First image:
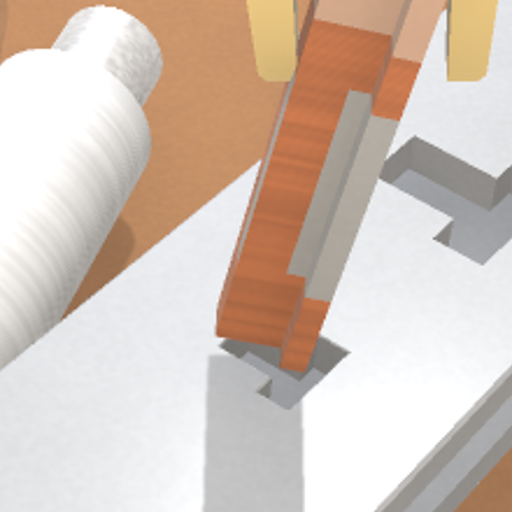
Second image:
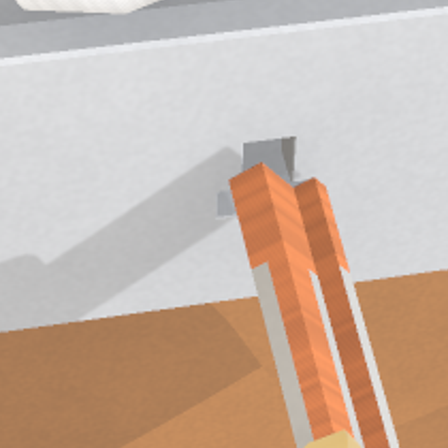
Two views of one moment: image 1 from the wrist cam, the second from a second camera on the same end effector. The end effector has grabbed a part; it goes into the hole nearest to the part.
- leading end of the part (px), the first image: (260, 330)
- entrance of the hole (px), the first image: (277, 355)
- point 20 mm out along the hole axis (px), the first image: (297, 171)
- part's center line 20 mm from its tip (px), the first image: (318, 161)
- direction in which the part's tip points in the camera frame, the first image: [-0.26, 0.57, 0.78]
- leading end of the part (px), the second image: (266, 187)
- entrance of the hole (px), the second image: (267, 177)
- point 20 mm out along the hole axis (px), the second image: (319, 352)
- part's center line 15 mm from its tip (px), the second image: (306, 336)
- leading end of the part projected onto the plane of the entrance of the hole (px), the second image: (260, 166)
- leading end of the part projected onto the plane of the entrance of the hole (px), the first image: (258, 351)

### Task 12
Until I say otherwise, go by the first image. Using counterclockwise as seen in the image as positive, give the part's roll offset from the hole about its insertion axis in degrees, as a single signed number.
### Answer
35

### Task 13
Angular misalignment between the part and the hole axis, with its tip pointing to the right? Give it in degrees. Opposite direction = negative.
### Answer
-9

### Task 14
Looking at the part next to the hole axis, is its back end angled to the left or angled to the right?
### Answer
right

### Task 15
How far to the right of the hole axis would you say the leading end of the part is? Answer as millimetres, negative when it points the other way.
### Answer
-1.6

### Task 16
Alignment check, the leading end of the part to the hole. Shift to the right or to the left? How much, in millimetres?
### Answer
1.6 mm right

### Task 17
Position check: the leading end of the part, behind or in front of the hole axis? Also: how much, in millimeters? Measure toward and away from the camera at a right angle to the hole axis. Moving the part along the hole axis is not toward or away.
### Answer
0.2 mm behind

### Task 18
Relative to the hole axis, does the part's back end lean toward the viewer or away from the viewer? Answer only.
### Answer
toward

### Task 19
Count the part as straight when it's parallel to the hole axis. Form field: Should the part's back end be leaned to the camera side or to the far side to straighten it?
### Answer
The back end should be leaned 4° to the far side.
